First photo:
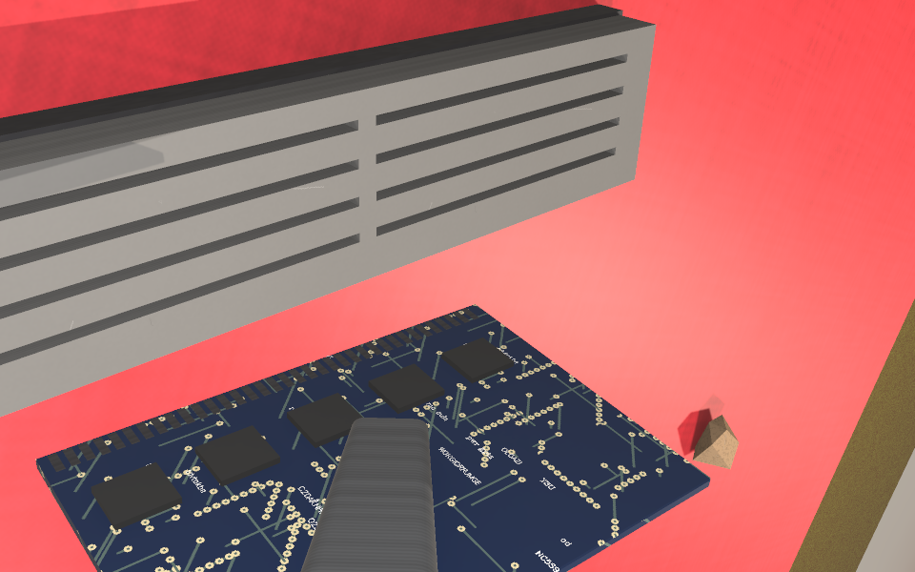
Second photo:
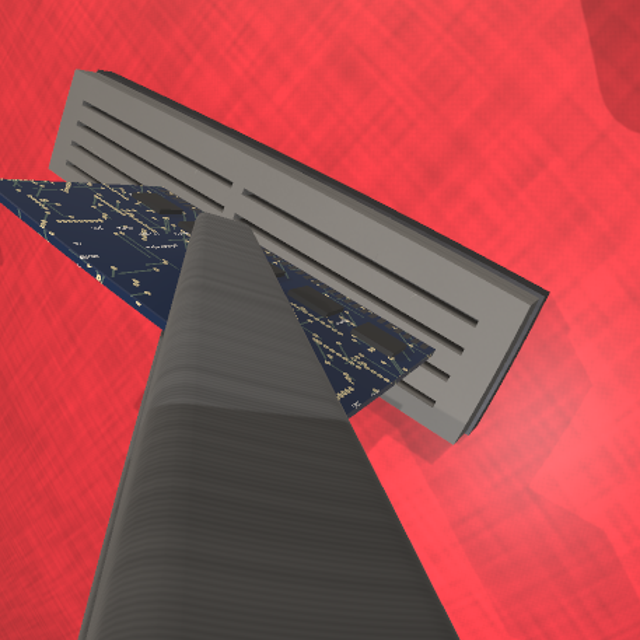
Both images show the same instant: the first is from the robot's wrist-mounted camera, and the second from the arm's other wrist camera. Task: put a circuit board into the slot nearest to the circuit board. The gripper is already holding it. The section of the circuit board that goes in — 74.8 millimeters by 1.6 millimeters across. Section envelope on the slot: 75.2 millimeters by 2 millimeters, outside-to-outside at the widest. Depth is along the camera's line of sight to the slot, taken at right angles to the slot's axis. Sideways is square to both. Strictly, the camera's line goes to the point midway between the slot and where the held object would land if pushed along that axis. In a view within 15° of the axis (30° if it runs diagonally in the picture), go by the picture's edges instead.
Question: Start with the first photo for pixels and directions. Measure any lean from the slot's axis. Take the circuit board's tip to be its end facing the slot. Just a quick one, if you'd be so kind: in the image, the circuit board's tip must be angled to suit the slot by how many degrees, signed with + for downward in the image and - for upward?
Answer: +5.2°
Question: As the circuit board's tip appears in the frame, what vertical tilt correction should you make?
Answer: Tip tilted down
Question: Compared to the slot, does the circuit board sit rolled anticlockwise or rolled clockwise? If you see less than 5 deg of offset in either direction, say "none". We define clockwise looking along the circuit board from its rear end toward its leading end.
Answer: none
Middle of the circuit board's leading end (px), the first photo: x=286, y=373
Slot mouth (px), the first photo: x=187, y=296
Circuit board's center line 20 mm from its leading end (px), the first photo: x=358, y=446
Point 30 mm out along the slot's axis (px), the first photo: x=283, y=371
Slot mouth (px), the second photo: x=350, y=251
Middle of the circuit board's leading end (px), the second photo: x=283, y=263
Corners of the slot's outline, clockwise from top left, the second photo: x=246, y=189, x=474, y=318, x=471, y=325, x=244, y=196
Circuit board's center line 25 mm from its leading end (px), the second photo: x=217, y=272
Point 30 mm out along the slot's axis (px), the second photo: x=285, y=262
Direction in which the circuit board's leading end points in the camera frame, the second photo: [0.54, -0.01, 0.84]
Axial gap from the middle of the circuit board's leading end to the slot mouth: 3.09 cm
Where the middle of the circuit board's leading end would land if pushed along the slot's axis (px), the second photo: x=350, y=251
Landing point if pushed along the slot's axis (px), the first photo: x=186, y=295
